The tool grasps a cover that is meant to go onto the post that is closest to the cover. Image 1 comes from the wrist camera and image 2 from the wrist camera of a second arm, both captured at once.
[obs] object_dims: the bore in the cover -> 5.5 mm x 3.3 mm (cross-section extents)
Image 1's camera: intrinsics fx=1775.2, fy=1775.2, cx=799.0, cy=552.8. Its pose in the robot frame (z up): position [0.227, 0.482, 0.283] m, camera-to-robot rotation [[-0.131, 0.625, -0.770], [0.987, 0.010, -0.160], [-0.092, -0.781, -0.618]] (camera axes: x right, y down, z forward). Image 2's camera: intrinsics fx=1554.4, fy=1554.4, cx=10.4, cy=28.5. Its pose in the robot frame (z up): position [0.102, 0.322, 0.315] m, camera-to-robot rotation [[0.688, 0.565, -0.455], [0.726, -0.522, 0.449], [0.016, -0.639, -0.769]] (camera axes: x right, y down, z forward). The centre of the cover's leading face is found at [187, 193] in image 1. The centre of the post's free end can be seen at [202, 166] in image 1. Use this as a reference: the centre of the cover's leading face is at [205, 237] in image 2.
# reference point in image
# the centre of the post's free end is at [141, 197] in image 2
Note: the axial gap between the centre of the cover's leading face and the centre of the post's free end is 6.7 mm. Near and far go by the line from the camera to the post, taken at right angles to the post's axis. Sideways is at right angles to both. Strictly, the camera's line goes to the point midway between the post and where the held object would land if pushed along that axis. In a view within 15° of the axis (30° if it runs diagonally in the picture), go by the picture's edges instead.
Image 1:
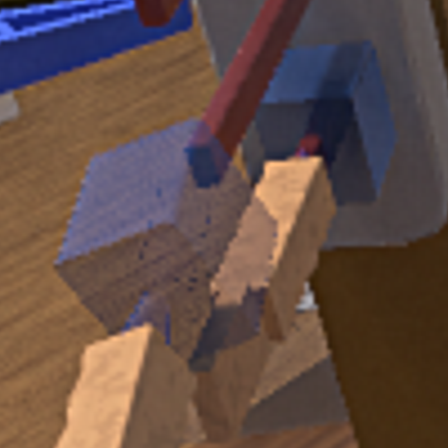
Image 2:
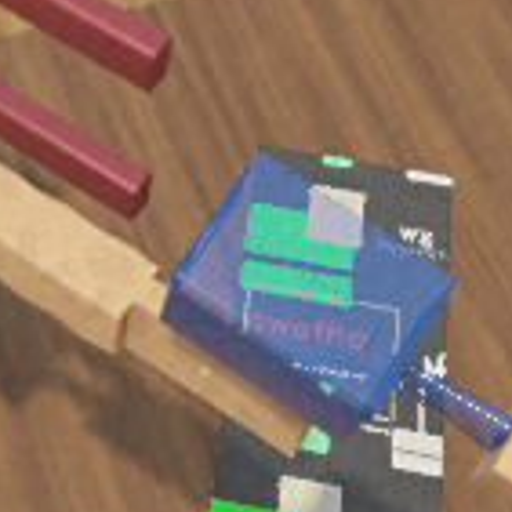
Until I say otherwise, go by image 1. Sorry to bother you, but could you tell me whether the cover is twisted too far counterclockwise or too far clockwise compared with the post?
Counterclockwise
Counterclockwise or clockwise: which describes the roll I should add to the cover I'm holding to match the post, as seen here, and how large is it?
Clockwise, 15°.
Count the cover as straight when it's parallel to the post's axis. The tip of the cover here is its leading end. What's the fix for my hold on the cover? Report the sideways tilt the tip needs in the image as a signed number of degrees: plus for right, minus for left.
7°
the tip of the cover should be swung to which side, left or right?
right
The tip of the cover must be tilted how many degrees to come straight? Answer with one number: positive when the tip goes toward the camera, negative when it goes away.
-4°
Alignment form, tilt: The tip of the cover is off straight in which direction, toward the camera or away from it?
The tip is off straight by 4° toward the camera.
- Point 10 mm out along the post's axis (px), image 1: [180, 208]
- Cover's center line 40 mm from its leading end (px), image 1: [122, 440]
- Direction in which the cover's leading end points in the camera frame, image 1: [-0.09, -0.72, 0.69]
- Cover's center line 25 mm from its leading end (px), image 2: [459, 407]
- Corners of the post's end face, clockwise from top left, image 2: [152, 170], [148, 202], [129, 224], [134, 192]
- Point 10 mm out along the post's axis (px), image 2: [237, 257]
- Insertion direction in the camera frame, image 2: [-0.80, -0.47, 0.38]
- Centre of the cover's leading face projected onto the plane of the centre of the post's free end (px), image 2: [140, 197]
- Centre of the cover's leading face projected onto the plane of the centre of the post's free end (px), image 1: [201, 166]
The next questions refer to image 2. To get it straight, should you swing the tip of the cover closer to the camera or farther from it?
farther
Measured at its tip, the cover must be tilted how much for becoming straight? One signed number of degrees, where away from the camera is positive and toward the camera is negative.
+8°
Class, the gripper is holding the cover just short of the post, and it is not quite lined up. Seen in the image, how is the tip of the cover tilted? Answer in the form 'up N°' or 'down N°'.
up 2°
